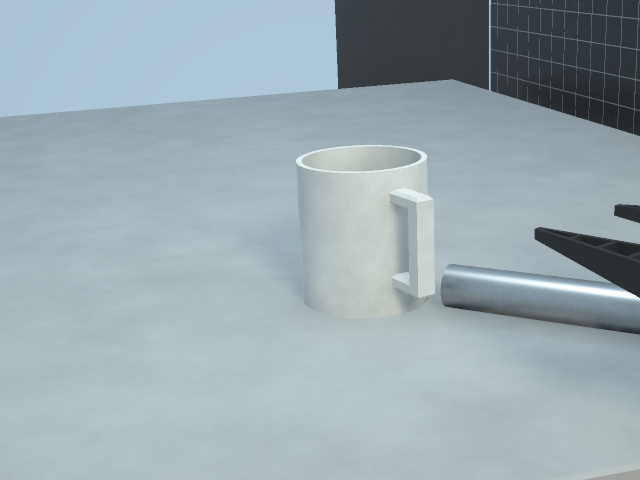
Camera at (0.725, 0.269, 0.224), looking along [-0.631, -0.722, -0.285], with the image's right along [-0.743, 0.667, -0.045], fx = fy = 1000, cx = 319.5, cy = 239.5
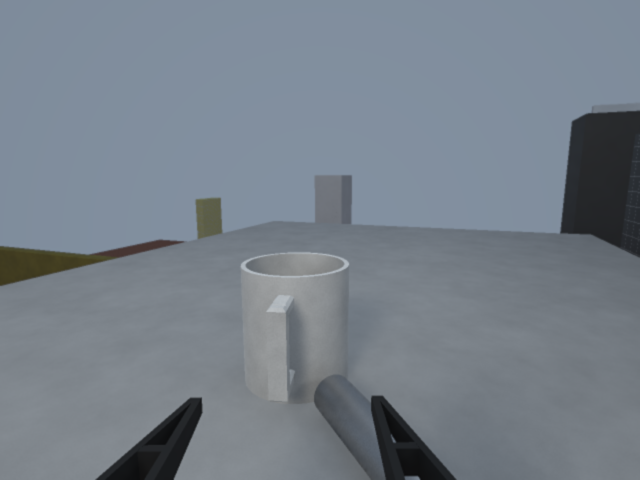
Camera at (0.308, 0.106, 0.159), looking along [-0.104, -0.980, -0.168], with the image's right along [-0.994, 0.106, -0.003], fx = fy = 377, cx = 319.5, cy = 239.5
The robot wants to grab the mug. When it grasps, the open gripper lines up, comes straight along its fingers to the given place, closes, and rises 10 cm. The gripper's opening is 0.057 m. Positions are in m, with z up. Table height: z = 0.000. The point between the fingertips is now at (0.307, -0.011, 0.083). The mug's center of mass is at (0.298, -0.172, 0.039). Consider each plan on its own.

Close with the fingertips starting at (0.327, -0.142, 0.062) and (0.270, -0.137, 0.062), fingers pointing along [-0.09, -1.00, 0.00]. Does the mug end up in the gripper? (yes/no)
yes

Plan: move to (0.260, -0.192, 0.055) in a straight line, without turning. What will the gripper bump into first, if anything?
The mug
